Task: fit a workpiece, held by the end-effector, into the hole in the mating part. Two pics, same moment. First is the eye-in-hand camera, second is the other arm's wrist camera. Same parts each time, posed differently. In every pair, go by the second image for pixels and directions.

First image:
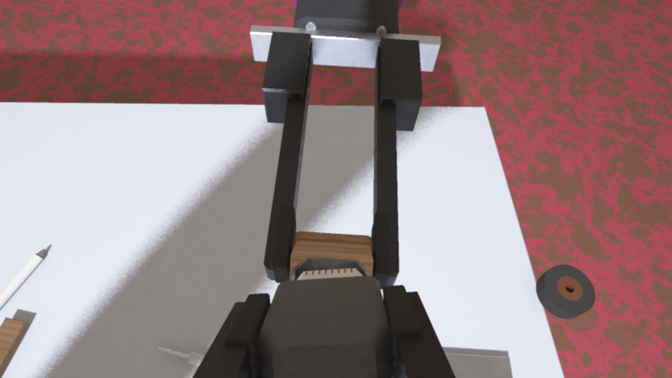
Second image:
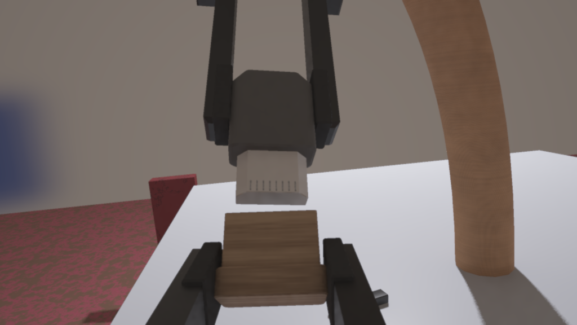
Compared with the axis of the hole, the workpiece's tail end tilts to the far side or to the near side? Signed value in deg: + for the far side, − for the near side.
0
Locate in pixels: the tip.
(272, 198)

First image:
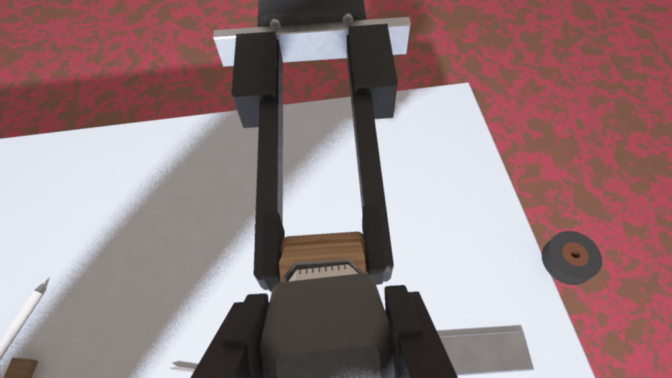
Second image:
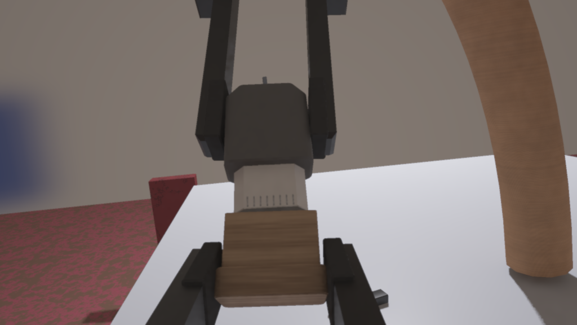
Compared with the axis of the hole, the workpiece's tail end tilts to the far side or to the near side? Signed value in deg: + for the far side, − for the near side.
2
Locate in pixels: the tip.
(271, 213)

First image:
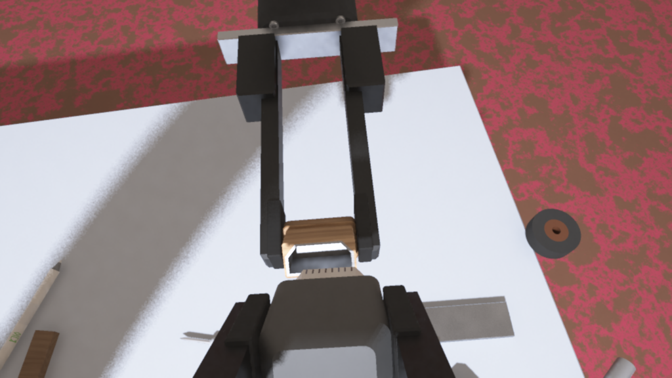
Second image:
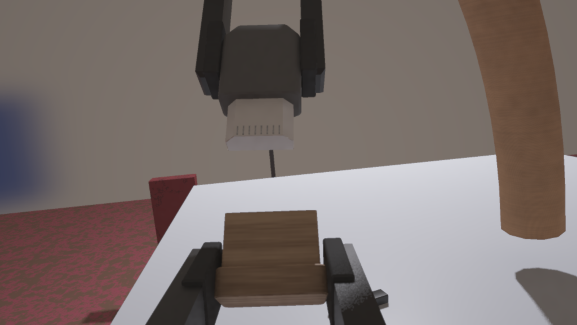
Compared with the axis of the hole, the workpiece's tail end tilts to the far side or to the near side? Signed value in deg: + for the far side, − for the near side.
-3
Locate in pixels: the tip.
(259, 143)
